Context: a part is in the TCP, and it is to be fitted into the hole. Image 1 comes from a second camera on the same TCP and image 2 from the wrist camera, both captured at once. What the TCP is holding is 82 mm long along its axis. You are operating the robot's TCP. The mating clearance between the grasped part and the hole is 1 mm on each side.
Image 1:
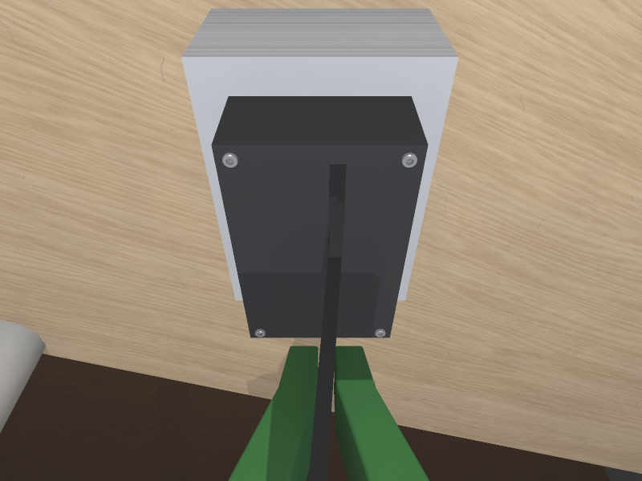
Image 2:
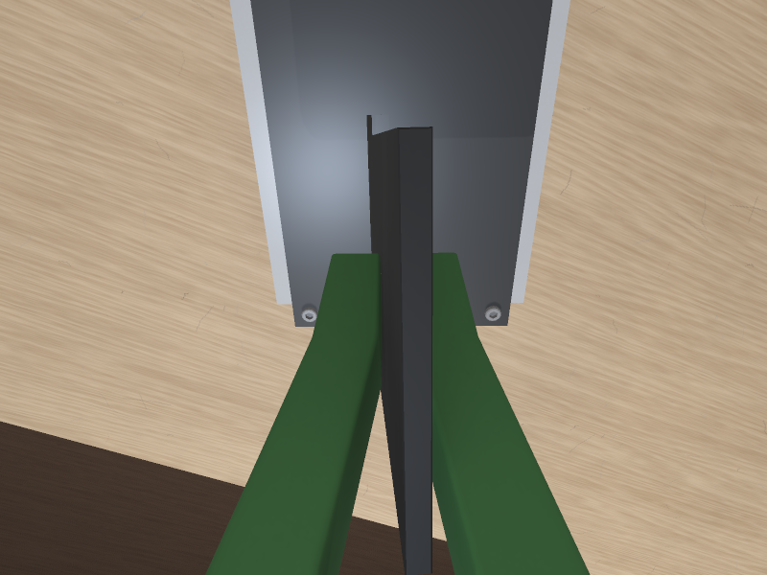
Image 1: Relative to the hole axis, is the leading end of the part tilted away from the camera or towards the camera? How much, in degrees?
16.1° towards

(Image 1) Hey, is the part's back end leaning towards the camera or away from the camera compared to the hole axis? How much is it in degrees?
16.1° away

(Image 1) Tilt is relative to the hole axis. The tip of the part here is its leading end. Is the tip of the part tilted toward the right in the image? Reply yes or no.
yes

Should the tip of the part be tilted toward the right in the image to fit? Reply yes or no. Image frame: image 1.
no

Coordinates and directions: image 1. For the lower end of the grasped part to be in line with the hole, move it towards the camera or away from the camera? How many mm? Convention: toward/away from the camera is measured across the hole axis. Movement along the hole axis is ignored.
2.5 mm away

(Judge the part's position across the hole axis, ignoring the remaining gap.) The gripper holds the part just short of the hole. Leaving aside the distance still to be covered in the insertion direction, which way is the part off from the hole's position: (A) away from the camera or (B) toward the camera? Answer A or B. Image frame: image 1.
B

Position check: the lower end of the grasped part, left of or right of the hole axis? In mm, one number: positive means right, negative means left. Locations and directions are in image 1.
0.3
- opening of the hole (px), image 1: (335, 231)
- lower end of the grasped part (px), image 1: (337, 248)
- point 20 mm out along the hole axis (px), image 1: (337, 268)
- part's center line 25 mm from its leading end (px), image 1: (332, 313)
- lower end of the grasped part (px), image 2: (378, 248)
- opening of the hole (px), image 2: (380, 221)
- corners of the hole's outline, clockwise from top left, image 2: (366, 114), (388, 114), (390, 307), (373, 308)
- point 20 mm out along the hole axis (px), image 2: (378, 254)
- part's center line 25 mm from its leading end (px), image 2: (385, 270)
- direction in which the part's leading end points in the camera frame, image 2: [-0.07, -0.27, 0.96]
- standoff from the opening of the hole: 12.1 mm
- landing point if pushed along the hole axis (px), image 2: (379, 229)
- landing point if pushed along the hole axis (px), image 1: (336, 226)
